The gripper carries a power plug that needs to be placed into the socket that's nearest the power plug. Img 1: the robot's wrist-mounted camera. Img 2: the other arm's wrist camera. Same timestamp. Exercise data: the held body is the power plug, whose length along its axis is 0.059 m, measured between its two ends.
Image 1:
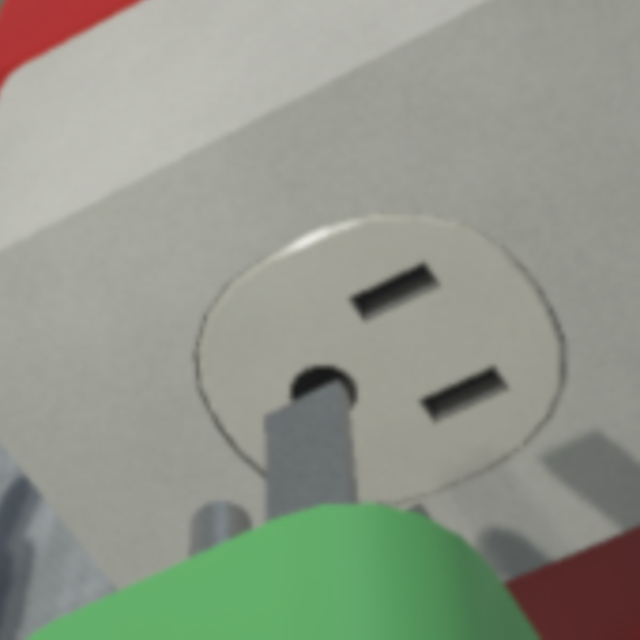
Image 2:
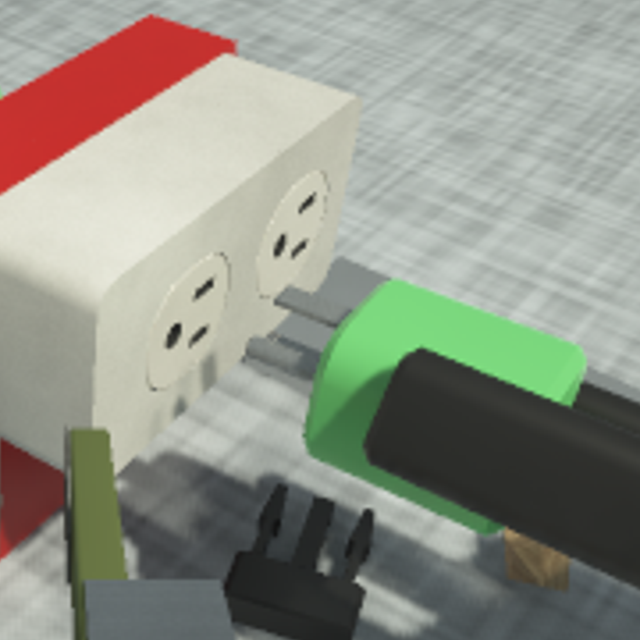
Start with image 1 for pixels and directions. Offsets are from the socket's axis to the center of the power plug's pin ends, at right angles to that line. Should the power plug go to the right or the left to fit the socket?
It should go to the right.
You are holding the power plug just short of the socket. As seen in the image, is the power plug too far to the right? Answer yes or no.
No
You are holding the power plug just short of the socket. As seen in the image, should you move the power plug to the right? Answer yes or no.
Yes
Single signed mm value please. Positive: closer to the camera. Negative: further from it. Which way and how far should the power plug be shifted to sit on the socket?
-6.5
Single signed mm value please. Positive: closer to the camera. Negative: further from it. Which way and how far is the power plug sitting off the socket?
6.5
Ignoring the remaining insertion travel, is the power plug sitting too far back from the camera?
No.
